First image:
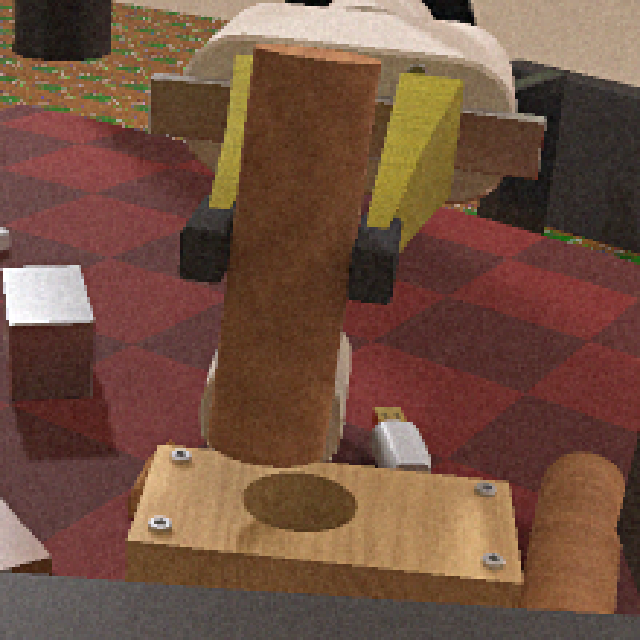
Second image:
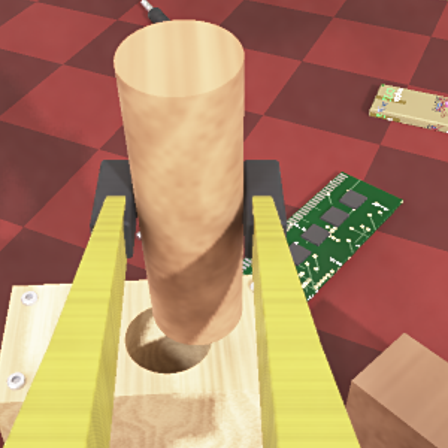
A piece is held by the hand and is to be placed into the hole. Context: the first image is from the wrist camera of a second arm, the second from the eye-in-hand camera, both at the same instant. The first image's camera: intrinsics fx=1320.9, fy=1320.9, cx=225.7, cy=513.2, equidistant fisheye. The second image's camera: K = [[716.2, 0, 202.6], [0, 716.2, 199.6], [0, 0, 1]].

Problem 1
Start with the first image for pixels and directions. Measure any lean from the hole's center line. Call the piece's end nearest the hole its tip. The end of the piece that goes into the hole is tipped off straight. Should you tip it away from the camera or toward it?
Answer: away
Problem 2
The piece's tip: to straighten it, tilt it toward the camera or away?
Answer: Away, by 6°.
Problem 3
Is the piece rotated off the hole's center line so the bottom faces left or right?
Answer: left
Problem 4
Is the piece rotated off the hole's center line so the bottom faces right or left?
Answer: left
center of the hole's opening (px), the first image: [299, 501]
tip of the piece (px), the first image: [266, 443]
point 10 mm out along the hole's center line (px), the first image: [304, 457]
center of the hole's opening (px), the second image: [168, 337]
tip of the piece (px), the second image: [197, 306]
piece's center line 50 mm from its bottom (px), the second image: [186, 163]
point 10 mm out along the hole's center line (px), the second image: [167, 312]
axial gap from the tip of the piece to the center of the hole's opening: 12.1 mm
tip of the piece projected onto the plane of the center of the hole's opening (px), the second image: [197, 336]
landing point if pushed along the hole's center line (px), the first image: [261, 496]
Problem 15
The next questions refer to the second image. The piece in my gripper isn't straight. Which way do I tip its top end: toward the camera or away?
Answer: Away from the camera.
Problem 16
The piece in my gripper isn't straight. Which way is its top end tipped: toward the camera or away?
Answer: Toward the camera.
